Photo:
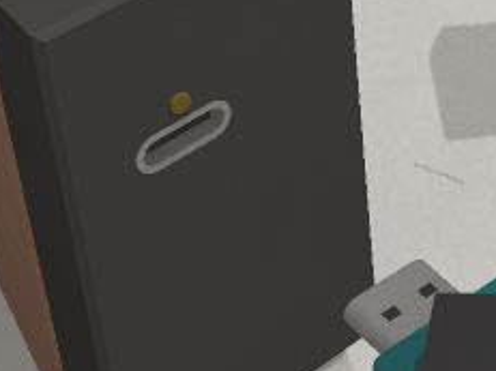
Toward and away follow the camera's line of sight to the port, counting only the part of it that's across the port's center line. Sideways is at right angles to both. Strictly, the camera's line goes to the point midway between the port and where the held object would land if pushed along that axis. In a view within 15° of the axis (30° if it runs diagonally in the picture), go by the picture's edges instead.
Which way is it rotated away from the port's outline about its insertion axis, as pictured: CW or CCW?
CW

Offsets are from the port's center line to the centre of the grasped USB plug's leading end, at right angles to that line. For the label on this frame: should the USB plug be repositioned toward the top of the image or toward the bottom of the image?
Bottom
